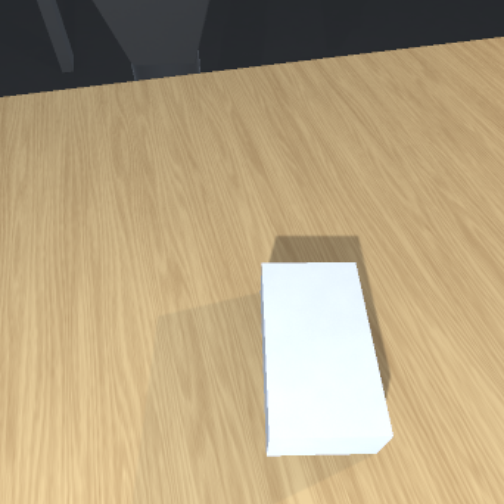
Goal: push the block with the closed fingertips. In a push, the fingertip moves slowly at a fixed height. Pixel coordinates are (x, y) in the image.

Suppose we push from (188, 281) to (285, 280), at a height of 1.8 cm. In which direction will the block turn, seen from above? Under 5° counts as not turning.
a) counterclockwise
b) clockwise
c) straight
b

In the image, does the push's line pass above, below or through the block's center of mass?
Above it

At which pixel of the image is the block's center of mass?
(314, 351)

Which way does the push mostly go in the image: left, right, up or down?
right
